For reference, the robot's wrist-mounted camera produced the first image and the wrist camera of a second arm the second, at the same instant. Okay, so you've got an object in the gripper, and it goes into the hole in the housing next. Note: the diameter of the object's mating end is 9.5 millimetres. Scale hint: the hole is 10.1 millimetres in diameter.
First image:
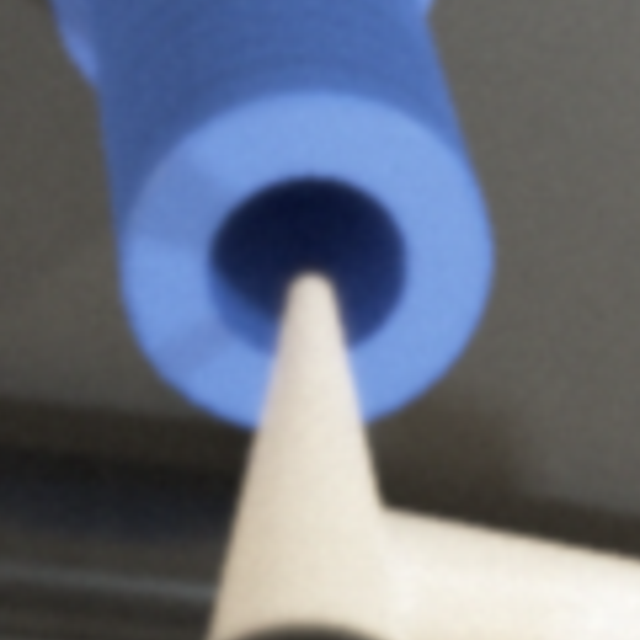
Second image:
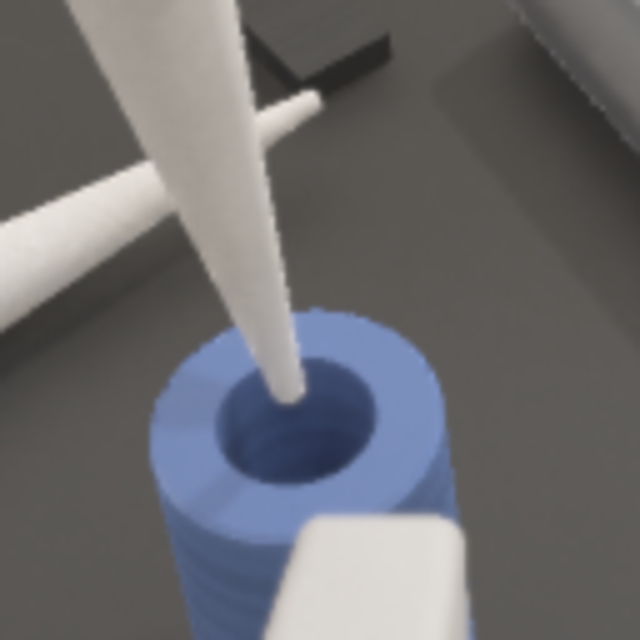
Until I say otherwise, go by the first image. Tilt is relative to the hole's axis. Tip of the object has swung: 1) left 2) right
2

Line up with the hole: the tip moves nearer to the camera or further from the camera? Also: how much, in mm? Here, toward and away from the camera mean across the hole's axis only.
0.0 mm
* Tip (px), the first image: (310, 295)
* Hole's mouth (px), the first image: (307, 268)
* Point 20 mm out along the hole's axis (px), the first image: (346, 447)
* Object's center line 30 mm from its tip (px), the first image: (308, 593)
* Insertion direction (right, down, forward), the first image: [-0.09, -0.46, 0.88]
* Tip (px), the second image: (288, 390)
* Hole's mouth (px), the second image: (296, 420)
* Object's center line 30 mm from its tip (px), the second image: (177, 65)
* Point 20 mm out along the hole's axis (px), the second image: (256, 205)
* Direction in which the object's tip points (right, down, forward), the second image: [0.09, 0.67, 0.74]
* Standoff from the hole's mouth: 3.0 mm
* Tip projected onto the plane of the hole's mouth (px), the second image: (294, 421)
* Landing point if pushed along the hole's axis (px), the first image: (305, 269)
